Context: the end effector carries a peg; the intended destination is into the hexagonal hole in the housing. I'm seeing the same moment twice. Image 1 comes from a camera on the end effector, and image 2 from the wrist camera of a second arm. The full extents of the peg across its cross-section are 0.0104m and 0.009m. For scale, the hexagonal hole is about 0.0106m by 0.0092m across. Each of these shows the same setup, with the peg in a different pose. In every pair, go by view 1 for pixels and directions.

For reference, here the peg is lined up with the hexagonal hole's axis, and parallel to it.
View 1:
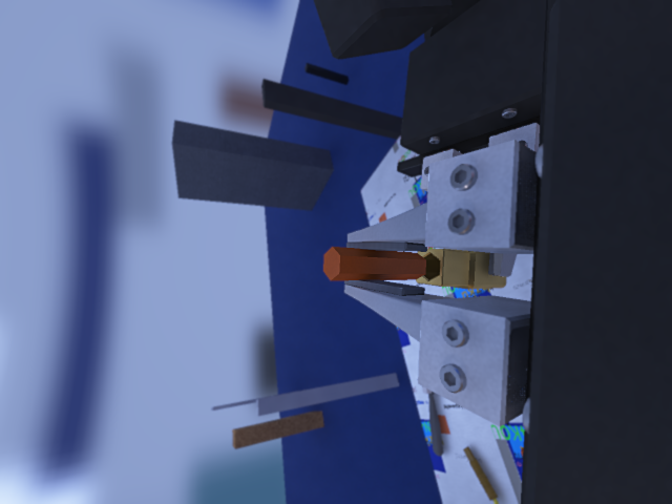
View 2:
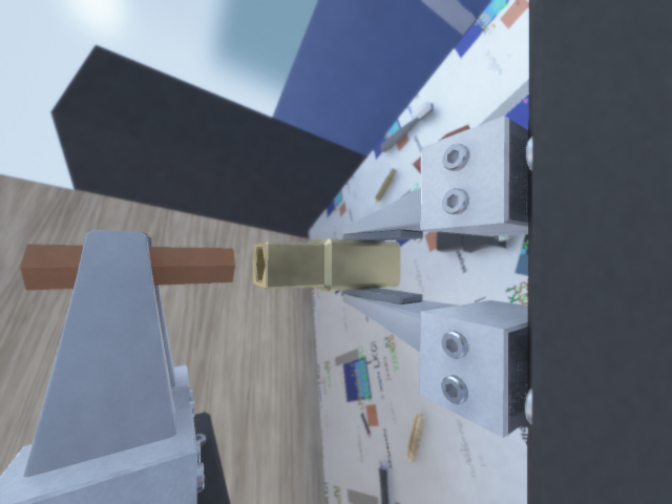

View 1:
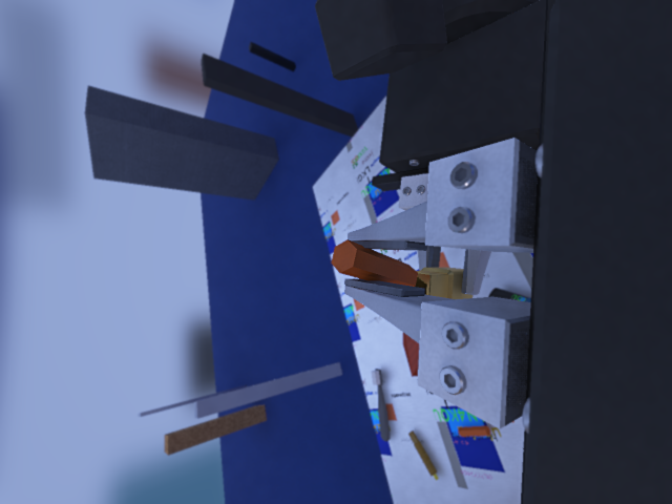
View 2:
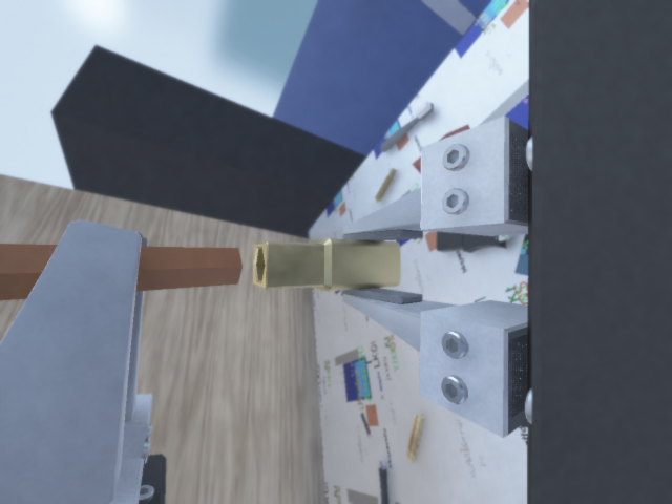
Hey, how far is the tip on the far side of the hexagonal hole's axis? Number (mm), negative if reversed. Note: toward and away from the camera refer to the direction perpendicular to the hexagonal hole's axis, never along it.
-1.0

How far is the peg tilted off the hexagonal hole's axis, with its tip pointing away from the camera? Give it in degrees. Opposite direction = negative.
+3

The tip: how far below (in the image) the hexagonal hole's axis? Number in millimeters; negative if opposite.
-5.1

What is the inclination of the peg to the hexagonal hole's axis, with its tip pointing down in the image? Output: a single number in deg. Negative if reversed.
+11
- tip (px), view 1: [406, 277]

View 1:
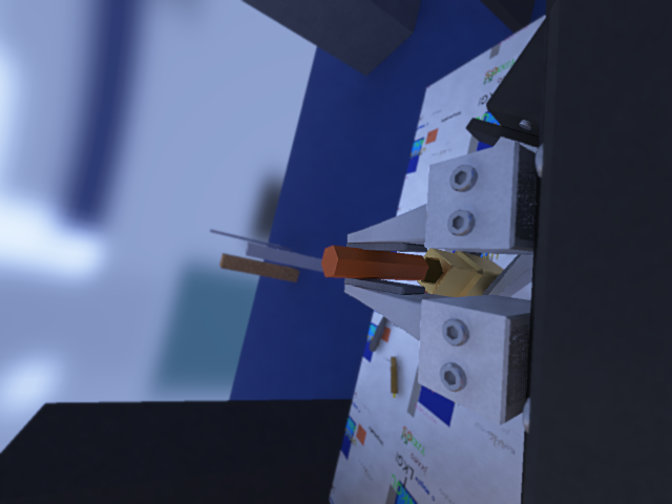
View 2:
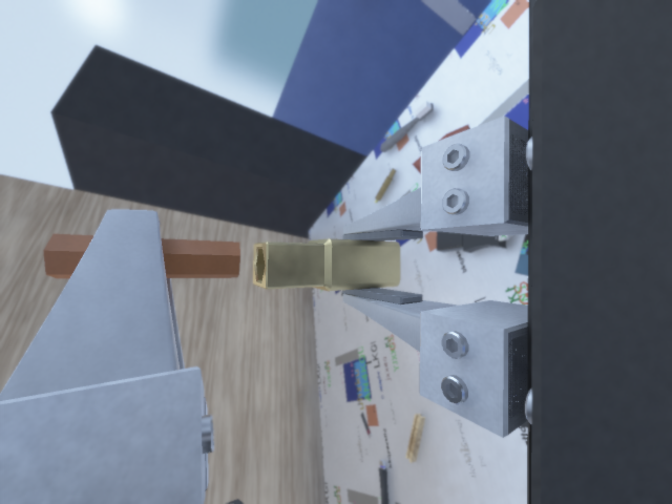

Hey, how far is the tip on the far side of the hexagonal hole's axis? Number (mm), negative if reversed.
+1.4

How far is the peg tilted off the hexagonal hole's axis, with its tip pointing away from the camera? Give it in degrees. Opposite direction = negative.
-4

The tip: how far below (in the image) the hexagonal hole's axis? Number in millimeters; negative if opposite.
0.0

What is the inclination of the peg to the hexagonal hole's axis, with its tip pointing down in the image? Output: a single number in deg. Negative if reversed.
-5
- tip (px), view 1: [417, 268]

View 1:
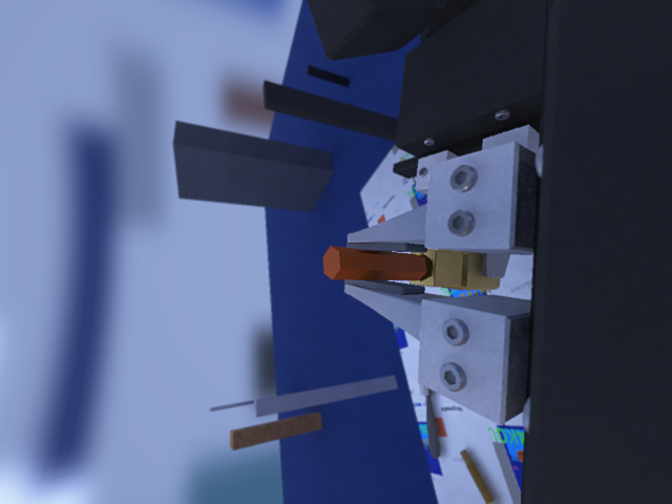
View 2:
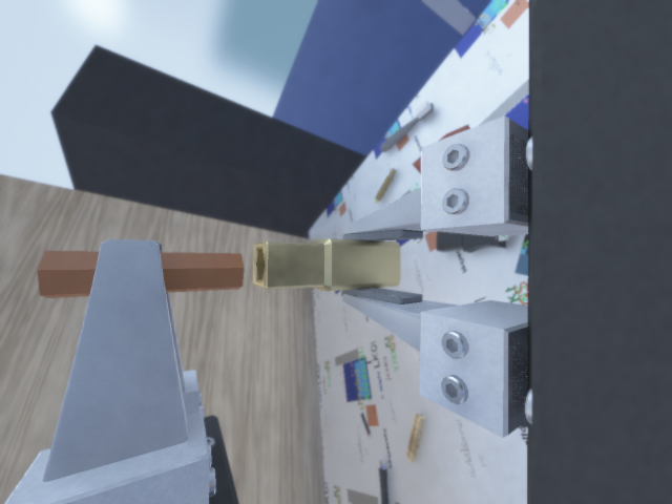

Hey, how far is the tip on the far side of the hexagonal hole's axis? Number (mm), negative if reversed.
-1.8

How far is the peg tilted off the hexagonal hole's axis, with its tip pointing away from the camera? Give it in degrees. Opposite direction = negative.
0

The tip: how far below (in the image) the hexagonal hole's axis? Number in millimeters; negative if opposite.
+0.1

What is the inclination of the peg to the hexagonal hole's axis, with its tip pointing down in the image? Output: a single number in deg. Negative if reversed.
0
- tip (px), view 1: [416, 267]
